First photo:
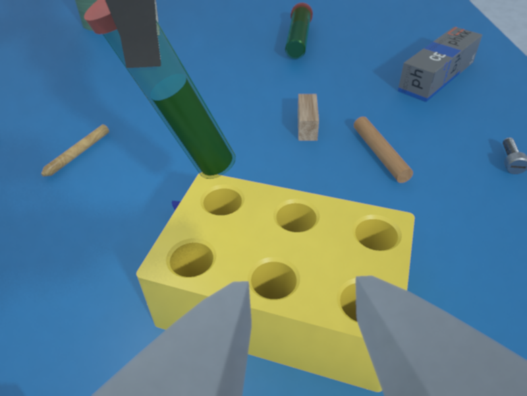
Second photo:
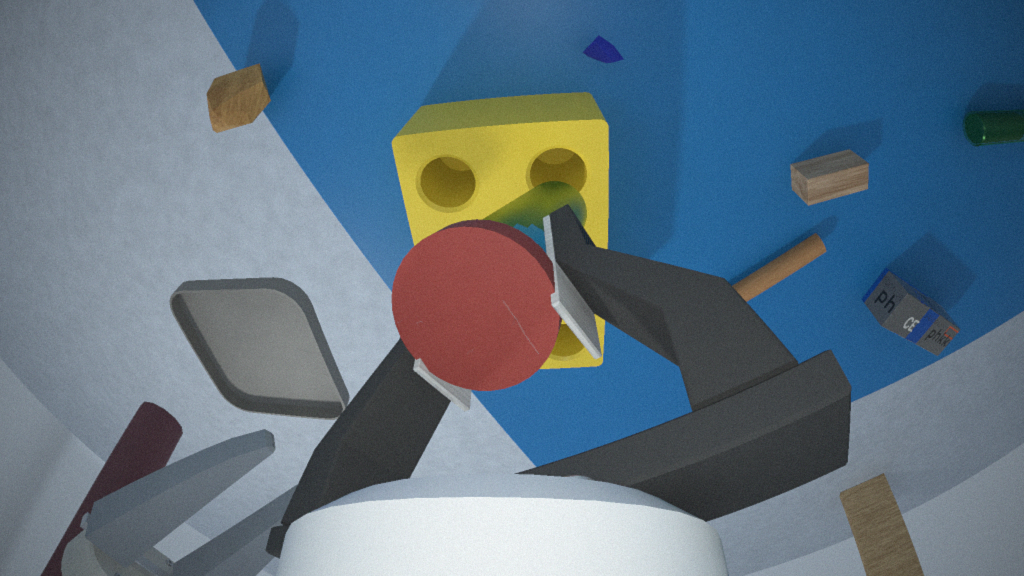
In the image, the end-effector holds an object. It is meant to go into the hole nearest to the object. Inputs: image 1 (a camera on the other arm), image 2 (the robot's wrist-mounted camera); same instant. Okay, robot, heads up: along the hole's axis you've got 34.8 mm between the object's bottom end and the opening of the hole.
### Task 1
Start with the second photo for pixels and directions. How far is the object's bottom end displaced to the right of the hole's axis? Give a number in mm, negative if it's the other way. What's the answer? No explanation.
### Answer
-3.3
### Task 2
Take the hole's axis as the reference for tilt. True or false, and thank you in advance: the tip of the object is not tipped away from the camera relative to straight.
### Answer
False
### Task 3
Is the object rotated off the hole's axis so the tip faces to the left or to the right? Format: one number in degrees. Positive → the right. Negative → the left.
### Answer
8
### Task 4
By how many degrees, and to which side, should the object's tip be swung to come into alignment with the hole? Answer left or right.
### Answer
8 degrees, left
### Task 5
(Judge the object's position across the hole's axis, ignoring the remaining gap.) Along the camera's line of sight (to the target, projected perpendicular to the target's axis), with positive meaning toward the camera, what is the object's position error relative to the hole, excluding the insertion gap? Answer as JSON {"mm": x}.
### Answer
{"mm": -1.0}
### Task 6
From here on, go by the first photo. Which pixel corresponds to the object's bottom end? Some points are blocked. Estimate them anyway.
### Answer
(217, 164)
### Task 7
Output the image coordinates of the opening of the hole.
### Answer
(222, 199)
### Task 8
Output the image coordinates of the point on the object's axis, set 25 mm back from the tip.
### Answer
(199, 136)
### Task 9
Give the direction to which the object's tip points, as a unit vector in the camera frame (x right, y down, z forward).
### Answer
[0.37, 0.63, 0.68]
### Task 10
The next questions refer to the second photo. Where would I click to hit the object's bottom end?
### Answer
(555, 212)
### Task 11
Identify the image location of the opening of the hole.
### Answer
(558, 176)
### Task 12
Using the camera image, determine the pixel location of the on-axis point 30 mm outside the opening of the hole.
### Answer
(562, 204)
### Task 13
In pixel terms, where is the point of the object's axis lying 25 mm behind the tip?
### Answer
(546, 223)
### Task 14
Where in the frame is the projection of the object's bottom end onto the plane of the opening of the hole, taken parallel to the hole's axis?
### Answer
(552, 179)
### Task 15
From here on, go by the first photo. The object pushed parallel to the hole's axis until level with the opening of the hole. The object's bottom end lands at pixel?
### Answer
(222, 203)
